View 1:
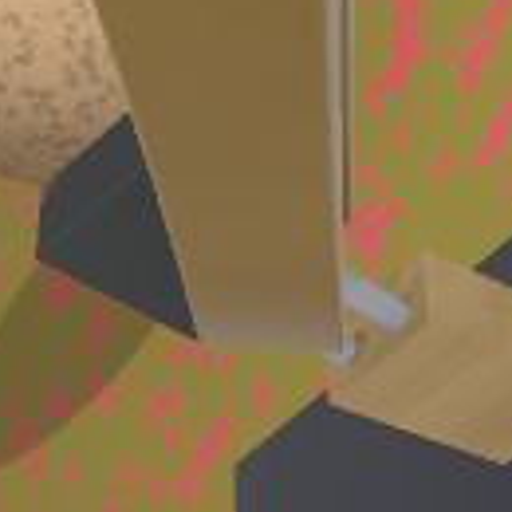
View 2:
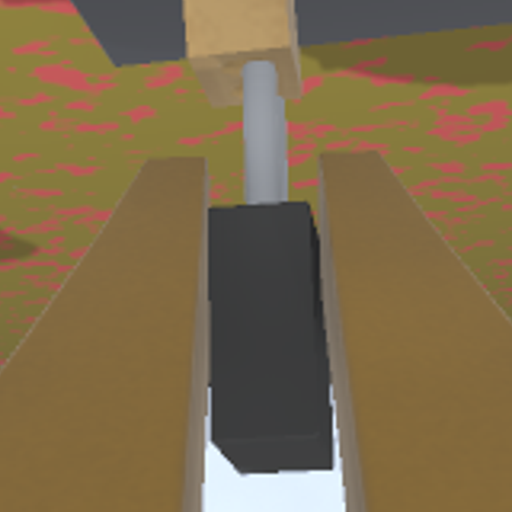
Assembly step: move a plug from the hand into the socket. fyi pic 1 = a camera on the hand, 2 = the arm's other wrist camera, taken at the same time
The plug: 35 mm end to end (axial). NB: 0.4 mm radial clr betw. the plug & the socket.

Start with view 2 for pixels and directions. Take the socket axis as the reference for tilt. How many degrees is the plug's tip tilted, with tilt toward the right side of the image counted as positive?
3°

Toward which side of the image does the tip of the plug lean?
Right

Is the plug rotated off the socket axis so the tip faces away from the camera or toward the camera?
away

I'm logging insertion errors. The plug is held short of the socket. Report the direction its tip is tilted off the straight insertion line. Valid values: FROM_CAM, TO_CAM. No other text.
FROM_CAM

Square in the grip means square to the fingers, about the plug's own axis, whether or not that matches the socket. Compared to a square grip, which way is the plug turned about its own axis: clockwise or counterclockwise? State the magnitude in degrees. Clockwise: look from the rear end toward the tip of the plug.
counterclockwise, 6°

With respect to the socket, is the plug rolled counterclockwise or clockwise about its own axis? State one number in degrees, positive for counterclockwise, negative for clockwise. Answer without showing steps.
1
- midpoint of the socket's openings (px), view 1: [375, 327]
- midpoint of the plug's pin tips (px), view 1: [371, 333]
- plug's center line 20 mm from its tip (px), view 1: [222, 249]
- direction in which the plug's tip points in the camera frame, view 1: [0.68, 0.35, 0.65]
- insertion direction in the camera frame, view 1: [0.77, 0.26, 0.59]
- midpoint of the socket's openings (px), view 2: [248, 79]
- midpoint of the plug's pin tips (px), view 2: [264, 84]
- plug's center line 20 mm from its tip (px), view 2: [270, 284]
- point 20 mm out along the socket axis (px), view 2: [266, 282]
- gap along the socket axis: 0.9 mm
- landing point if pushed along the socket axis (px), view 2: [263, 75]
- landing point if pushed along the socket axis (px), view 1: [378, 336]
